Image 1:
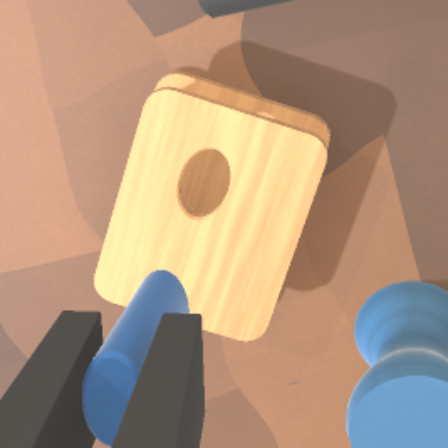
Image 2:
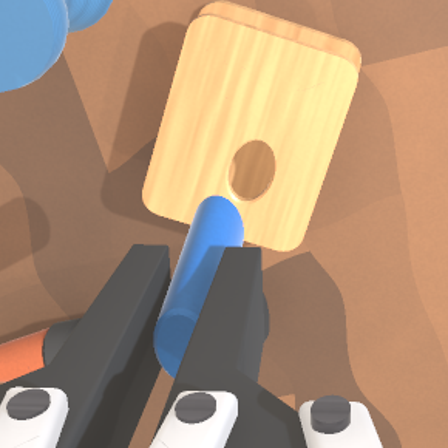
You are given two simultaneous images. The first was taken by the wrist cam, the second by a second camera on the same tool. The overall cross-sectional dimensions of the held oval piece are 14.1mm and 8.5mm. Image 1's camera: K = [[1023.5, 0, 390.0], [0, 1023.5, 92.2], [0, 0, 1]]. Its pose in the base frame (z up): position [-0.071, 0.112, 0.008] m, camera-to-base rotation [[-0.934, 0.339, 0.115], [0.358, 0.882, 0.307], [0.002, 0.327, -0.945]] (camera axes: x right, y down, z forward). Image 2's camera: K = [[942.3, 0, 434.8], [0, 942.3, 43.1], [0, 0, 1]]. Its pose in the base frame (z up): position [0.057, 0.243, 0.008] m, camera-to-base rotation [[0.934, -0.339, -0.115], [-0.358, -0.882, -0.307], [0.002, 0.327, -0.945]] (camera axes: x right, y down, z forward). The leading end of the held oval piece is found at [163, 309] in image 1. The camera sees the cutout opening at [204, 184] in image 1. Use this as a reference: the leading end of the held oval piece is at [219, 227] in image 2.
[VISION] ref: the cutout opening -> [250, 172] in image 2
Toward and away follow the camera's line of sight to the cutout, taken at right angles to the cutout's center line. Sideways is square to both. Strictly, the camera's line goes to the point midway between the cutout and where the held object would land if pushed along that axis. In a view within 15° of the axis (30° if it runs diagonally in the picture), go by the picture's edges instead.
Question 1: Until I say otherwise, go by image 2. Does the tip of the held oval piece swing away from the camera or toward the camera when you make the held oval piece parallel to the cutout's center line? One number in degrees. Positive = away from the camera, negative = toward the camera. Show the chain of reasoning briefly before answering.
Tip at [219, 227]
20 mm back along its center line: [195, 307]
If it were straight, that would be at [191, 295]
The difference has a component of 11.0 px away from the camera
At about 5.62 px/mm, that's 11.0 / 5.62 = 2.0 mm
Its back end leans asin(2.0 / 20) = 6° that way, so its tip points toward the camera
Answer: 6
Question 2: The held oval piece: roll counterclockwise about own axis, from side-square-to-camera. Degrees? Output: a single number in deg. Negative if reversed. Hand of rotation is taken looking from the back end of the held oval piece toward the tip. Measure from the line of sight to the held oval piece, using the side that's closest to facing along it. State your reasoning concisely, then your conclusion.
Across its tip, its midline runs from [198, 227] to [240, 227]
Square to the camera, that would run from [198, 221] to [240, 232]
So it's rolled about 17° counterclockwise
Answer: 17
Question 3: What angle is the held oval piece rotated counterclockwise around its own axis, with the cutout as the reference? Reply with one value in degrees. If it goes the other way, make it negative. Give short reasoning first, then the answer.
Across its tip, its midline runs from [198, 227] to [240, 227]
Matched to the cutout, that would run from [198, 221] to [240, 232]
So it's rolled about 18° counterclockwise
Answer: 18
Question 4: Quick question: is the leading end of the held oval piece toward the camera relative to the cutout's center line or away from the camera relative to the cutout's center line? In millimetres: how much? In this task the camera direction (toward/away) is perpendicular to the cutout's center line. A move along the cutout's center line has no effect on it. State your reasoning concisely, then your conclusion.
Image 2: tip at [219, 227], cutout at [250, 172]
Image 1: tip at [163, 309], cutout at [204, 184]
Let g be the gap along the axis, d the offset away from image 2's camera, and s the offset to the right in image 2
s ≈ -1.4 mm
In image 2 it looks 10.5 mm out along the axis: 0.48 g + 0.88 d + 0.01 s = 10.5
In image 1 it looks 20.6 mm out along the axis: 0.44 g - 0.9 d = 20.6
Solving: g = 33.7 mm, d = -6.4 mm
Answer: Toward, 6.4 mm
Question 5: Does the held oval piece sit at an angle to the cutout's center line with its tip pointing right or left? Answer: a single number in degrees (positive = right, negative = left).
-4
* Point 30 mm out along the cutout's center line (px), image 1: [172, 262]
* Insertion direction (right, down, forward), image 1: [0.00, -0.33, 0.94]
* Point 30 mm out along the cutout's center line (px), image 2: [219, 249]
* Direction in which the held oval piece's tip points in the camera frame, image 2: [-0.02, -0.43, 0.90]
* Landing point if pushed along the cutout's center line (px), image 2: [254, 143]
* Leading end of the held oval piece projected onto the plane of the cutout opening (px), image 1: [200, 216]
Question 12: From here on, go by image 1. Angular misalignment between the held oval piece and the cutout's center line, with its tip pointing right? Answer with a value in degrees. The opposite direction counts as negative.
4
